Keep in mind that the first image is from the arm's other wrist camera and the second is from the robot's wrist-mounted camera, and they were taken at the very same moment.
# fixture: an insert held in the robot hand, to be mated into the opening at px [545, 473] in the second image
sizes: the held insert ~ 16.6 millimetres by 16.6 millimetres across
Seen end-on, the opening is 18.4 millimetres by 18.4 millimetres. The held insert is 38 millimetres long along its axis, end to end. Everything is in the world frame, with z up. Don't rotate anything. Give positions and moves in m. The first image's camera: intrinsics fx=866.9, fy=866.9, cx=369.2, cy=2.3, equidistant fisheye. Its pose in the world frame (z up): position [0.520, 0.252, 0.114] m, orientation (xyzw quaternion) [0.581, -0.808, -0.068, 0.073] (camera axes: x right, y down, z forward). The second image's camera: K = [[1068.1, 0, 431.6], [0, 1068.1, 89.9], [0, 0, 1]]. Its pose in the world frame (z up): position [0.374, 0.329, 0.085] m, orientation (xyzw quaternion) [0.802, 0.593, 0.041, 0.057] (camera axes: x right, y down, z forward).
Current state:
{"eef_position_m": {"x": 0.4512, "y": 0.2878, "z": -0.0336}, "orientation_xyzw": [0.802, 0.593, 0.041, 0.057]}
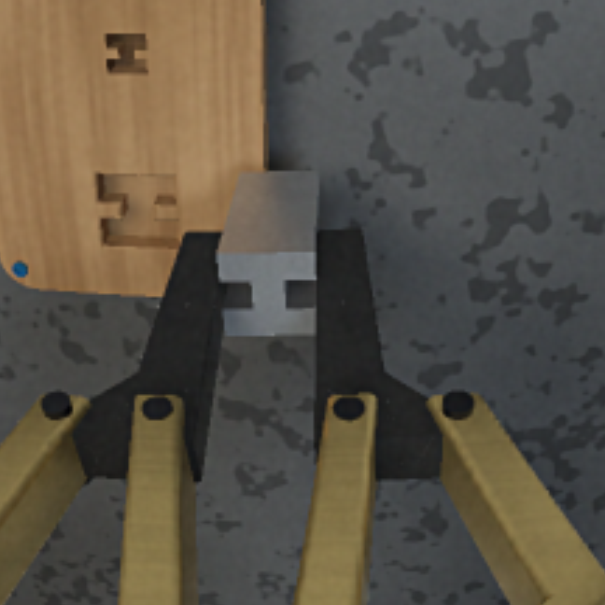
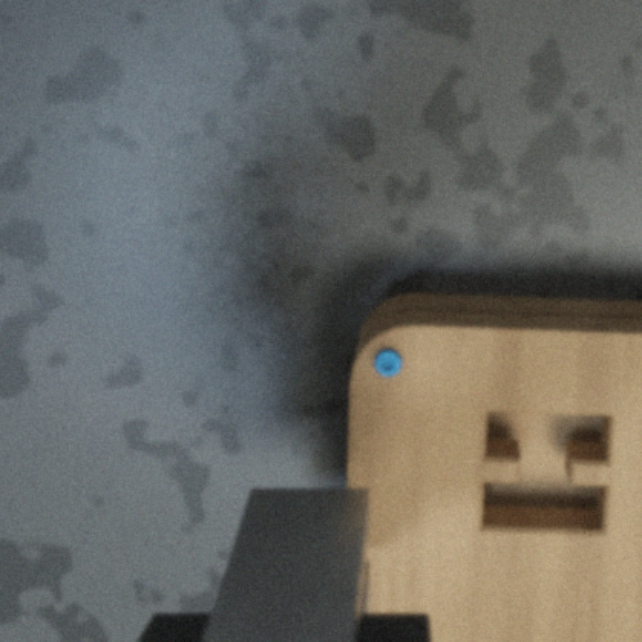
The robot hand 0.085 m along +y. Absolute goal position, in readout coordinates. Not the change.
{"x": 0.4512, "y": 0.3728, "z": -0.0336}

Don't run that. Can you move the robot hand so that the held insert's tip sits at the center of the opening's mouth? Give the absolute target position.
{"x": 0.4560, "y": 0.3221, "z": -0.0430}
